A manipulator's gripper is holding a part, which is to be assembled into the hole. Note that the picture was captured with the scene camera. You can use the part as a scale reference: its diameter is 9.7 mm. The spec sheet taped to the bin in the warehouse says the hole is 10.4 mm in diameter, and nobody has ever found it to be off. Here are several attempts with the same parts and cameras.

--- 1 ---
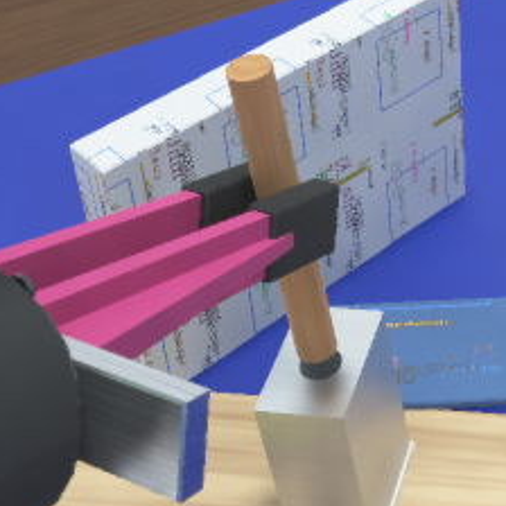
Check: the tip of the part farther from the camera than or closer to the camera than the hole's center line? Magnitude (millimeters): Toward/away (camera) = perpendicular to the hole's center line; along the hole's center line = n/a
0.0 mm
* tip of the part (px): (316, 347)
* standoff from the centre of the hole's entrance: 5.3 mm

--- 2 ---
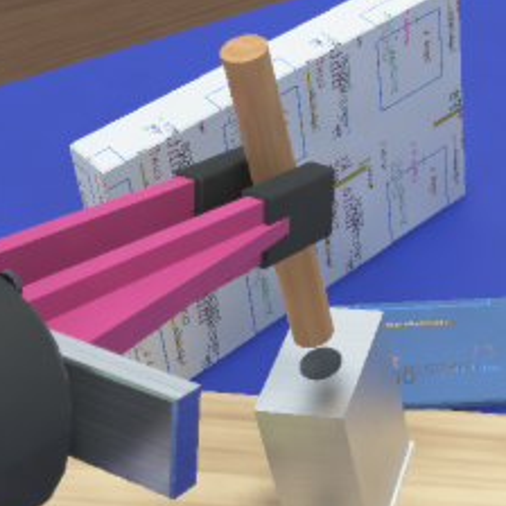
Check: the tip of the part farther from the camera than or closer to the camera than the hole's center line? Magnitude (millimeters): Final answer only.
0.0 mm
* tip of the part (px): (313, 332)
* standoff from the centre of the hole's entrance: 10.2 mm

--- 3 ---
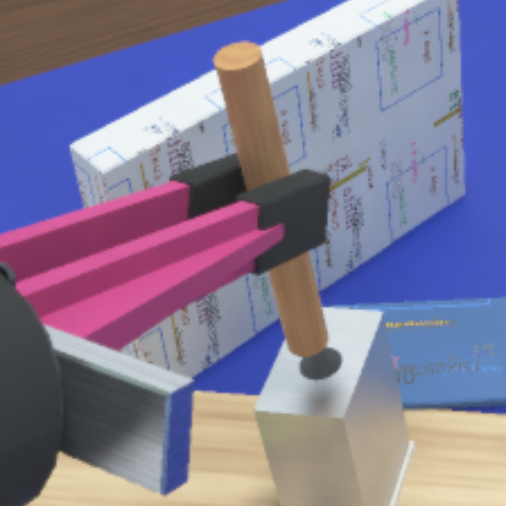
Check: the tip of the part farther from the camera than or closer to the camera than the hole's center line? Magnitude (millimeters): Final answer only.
1.7 mm closer
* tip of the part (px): (308, 341)
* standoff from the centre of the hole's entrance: 9.8 mm

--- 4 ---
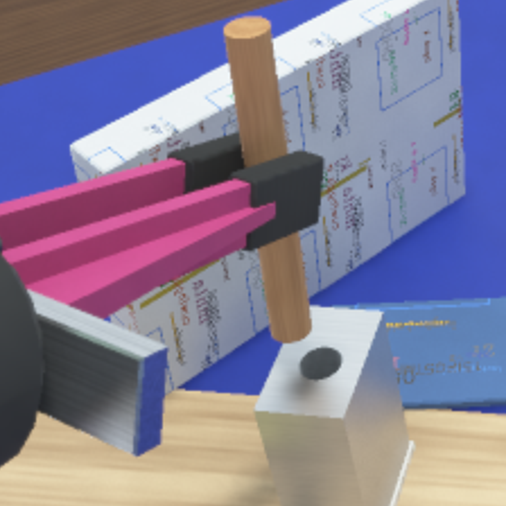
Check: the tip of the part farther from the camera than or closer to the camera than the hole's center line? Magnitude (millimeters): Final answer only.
4.4 mm farther
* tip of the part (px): (291, 329)
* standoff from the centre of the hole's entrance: 9.0 mm

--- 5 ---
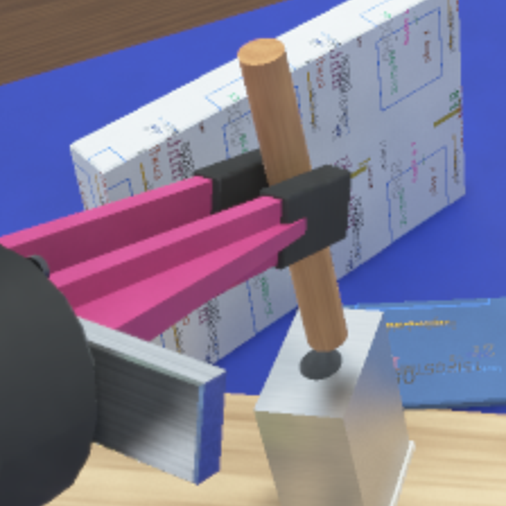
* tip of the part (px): (327, 336)
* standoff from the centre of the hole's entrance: 8.6 mm

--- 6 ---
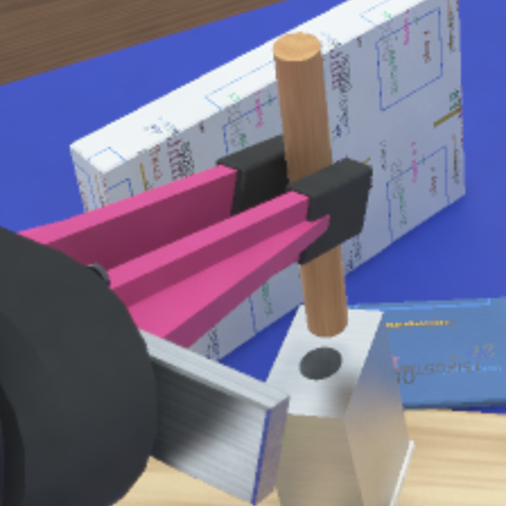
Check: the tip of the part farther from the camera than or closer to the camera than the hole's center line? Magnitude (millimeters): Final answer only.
1.1 mm farther
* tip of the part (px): (327, 321)
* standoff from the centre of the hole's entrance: 11.3 mm

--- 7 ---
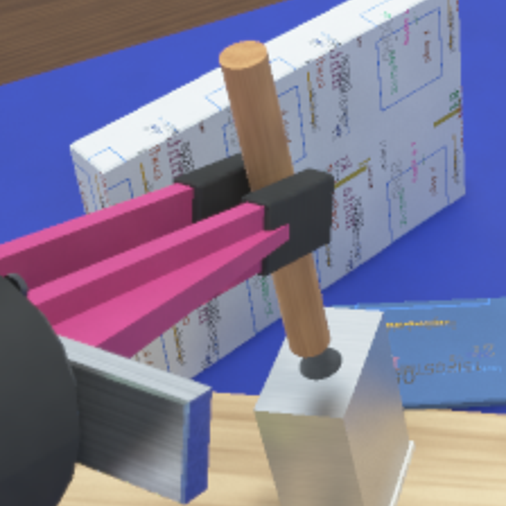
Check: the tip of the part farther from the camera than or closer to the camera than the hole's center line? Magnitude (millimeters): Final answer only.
3.2 mm closer
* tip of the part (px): (309, 341)
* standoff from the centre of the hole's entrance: 11.0 mm

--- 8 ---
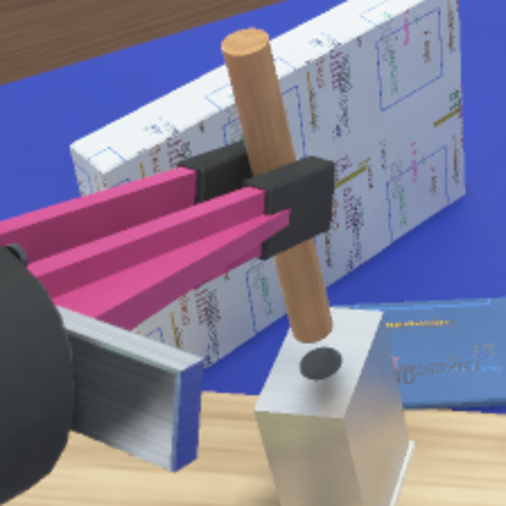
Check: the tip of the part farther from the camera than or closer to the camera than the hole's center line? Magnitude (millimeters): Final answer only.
1.6 mm farther
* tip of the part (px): (312, 328)
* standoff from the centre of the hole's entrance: 10.2 mm
